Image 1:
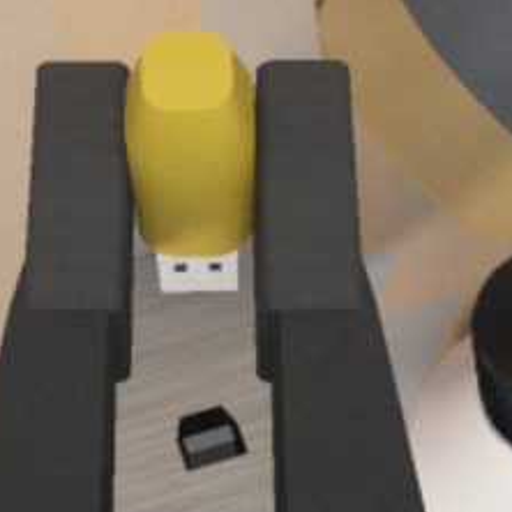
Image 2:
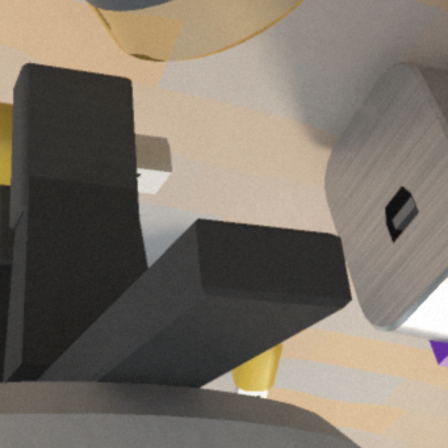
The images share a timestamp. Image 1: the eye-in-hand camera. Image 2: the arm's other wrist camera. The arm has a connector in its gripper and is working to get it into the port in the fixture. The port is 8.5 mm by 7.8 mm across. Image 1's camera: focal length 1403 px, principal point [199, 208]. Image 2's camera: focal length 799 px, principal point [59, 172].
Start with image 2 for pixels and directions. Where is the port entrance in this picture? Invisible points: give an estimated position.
[399, 212]
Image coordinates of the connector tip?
[163, 164]
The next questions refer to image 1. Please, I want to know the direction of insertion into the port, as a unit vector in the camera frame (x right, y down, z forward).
[0.03, 0.55, 0.83]
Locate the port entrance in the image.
[208, 436]
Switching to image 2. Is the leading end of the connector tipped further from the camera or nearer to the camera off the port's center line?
further
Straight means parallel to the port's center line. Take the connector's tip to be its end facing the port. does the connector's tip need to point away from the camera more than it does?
no
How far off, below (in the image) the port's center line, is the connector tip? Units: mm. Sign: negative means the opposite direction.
-0.1
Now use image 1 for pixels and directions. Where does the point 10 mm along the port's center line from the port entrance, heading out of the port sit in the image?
[207, 403]
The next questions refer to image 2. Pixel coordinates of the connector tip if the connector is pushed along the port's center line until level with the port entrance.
[399, 211]
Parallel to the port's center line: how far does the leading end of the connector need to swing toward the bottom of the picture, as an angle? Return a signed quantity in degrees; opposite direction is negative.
4
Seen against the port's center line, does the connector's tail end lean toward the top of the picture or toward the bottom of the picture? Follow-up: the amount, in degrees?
down, 4°
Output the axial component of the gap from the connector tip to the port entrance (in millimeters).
44.4 mm
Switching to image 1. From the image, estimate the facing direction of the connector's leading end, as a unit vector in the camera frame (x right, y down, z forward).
[0.03, 0.49, 0.87]
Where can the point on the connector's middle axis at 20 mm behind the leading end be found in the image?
[193, 163]
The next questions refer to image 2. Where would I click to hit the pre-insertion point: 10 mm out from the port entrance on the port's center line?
[348, 202]
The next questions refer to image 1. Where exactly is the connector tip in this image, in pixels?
[199, 260]
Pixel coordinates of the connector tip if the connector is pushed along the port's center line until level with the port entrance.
[208, 435]
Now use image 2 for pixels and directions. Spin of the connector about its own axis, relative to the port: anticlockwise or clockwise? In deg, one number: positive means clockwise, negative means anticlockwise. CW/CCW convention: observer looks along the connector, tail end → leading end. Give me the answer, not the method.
17
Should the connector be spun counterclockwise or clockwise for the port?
Counterclockwise
